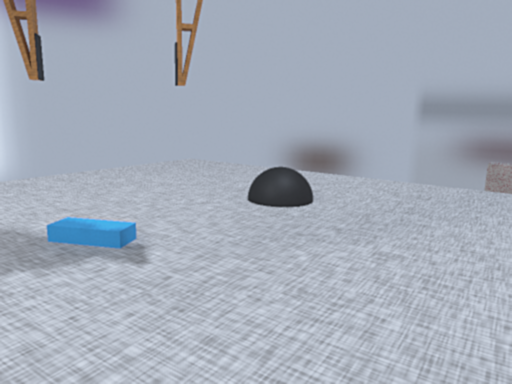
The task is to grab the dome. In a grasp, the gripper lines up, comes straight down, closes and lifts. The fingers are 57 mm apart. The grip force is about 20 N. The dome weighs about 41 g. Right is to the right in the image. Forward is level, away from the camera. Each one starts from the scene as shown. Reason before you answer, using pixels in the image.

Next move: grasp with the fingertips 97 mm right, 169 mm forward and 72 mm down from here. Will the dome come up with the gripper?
Open fingertips: (259, 180) and (318, 179)
Their height above the table: 23 mm
Way in: clear.
The fingers overlap it by 5 mm from their tips.
They meet a corner or a slope.
That's too steep for friction to hold.
Answer: No

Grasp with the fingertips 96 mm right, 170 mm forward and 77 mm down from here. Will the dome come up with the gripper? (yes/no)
Open fingertips: (257, 186) and (316, 184)
Their height above the table: 18 mm
Way in: clear.
The fingers overlap it by 11 mm from their tips.
They meet a corner or a slope.
That's too steep for friction to hold.
Answer: no

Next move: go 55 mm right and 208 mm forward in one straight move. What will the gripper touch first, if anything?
Path of the gripper's tip: (111, 82) to (245, 99)
Height above the table: 94 mm to 94 mm
Nothing is in the way.
Answer: Nothing
